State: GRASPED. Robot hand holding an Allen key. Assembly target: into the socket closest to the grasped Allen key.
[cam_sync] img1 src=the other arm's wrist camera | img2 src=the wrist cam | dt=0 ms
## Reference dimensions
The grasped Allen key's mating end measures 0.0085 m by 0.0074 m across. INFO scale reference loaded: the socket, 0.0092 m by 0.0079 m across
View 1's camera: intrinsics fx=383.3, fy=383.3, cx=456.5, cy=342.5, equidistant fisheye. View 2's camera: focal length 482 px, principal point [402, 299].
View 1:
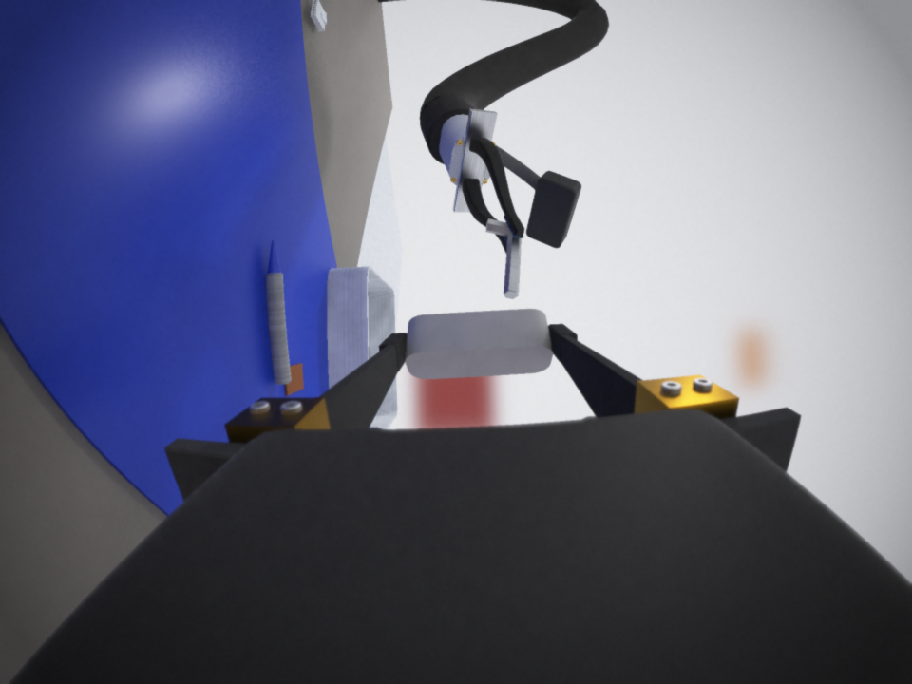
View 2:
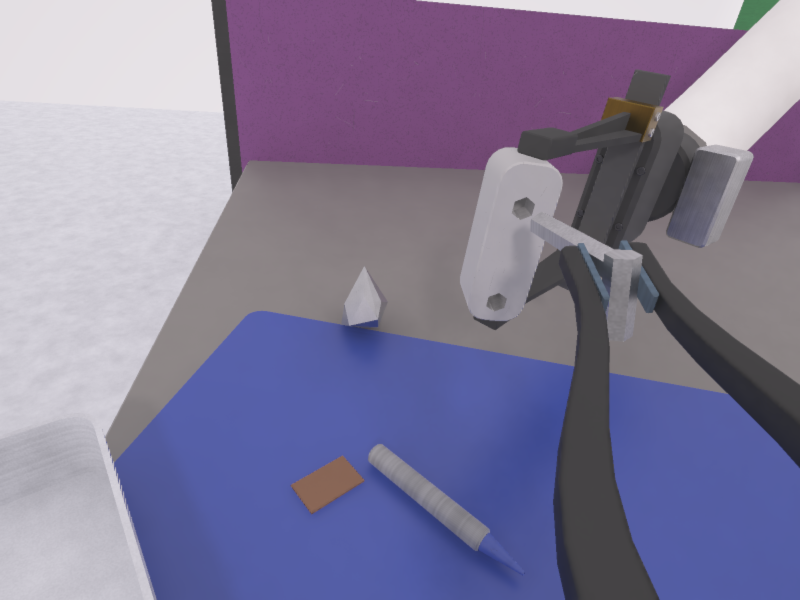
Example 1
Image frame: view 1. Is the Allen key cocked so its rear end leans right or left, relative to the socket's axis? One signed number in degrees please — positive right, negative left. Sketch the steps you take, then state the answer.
Tip at [510, 295]
30 mm back along its center line: [513, 254]
If it were straight, that would be at [505, 256]
The difference has a component of 8.4 px right
At about 1.73 px/mm, that's 8.4 / 1.73 = 4.9 mm
Its rear end leans asin(4.9 / 30) = 9° that way, so its tip points left
So: 9
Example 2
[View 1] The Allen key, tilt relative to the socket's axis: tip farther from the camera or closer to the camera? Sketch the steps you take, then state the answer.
Tip at [510, 295]
30 mm back along its center line: [513, 254]
If it were straight, that would be at [505, 256]
The difference has a component of 1.4 px closer to the camera
At about 1.26 px/mm, that's 1.4 / 1.26 = 1.1 mm
Its rear end leans asin(1.1 / 30) = 2° that way, so its tip points farther from the camera
So: farther
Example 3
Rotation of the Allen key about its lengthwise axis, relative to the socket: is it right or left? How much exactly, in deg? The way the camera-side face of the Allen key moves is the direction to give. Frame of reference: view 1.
12° right
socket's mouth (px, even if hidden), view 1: [511, 324]
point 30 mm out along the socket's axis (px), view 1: [505, 280]
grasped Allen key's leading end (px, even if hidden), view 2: [540, 223]
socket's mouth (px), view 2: [523, 208]
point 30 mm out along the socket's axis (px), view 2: [548, 241]
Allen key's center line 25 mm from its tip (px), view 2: [574, 243]
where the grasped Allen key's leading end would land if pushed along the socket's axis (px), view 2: [525, 204]
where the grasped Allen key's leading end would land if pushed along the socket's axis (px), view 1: [514, 324]
